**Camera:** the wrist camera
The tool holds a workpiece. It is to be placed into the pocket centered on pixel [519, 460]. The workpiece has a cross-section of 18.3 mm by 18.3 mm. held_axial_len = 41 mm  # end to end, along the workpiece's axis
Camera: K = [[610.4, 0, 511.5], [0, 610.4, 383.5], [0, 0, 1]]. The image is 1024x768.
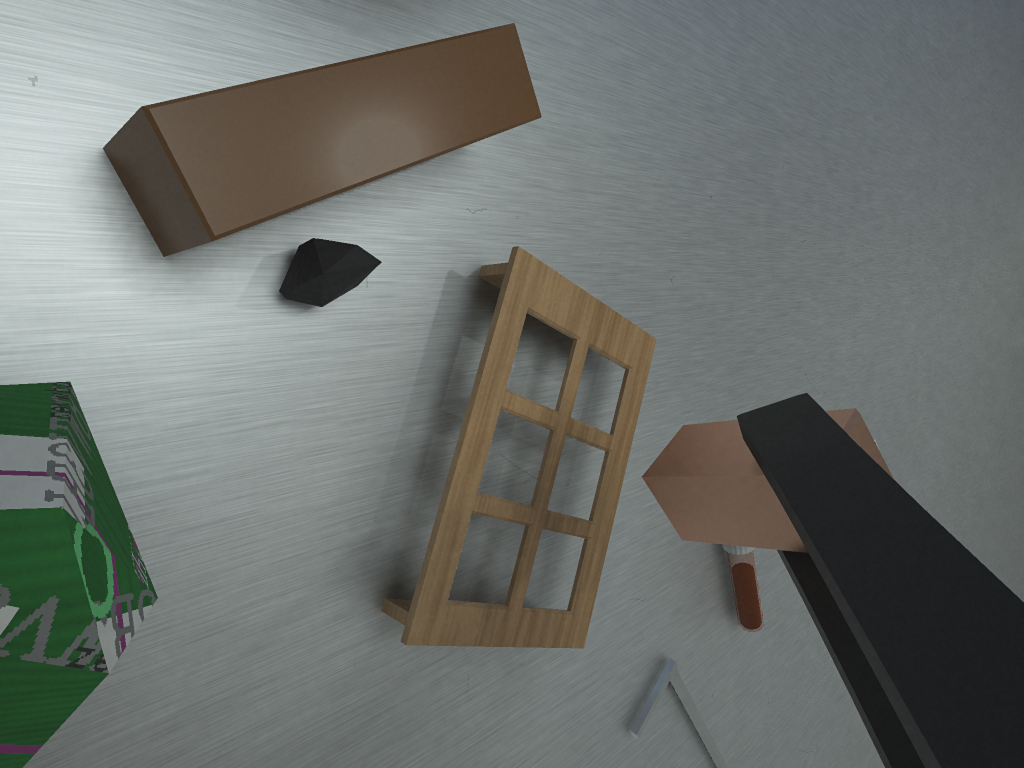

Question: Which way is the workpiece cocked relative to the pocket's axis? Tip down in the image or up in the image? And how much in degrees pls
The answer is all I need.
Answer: 9 deg down
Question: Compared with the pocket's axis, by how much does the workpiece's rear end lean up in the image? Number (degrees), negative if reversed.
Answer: 9
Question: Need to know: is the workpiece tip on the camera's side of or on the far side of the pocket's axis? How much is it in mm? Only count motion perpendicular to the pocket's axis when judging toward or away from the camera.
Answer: 19.5 mm to the far side
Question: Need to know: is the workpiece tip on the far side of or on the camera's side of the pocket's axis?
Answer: far side
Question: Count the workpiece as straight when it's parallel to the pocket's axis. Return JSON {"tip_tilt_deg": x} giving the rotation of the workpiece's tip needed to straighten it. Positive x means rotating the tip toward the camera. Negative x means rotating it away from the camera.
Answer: {"tip_tilt_deg": 12}
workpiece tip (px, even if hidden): [679, 481]
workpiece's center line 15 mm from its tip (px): [735, 481]
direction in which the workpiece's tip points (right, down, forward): [-0.55, 0.13, 0.83]
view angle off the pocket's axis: 45 deg
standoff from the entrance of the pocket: 32.5 mm
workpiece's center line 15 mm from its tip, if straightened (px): [742, 494]
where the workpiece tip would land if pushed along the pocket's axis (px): [572, 459]
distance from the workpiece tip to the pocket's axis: 19.7 mm
